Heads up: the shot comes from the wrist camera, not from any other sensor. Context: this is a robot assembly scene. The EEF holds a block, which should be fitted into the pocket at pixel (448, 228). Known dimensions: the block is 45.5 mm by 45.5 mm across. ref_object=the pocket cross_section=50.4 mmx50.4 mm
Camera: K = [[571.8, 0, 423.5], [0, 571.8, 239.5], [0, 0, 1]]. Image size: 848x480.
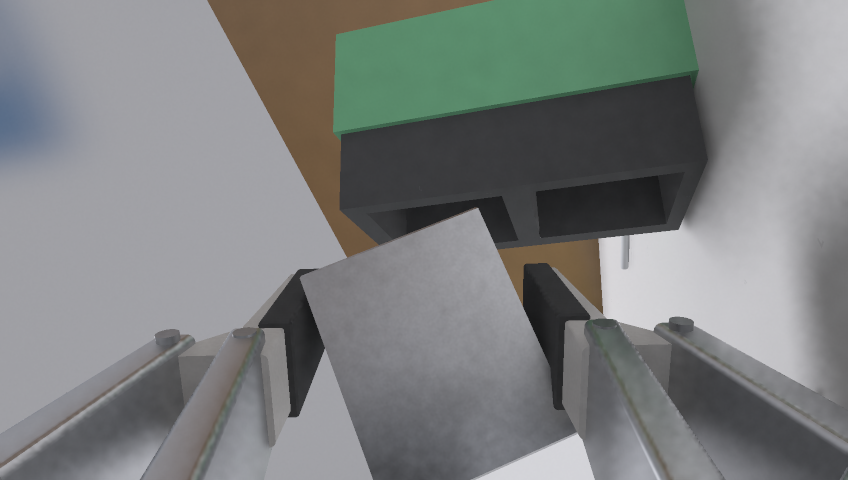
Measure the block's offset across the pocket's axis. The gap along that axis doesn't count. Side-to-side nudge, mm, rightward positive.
18.3 mm

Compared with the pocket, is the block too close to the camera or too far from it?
Too close

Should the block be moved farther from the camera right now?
Yes

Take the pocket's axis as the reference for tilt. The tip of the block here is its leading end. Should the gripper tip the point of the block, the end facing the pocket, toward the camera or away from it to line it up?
Away from it

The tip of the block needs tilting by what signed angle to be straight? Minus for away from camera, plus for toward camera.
-6°

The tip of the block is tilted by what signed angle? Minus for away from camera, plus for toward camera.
+6°

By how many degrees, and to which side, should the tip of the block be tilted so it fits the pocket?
21° to the right
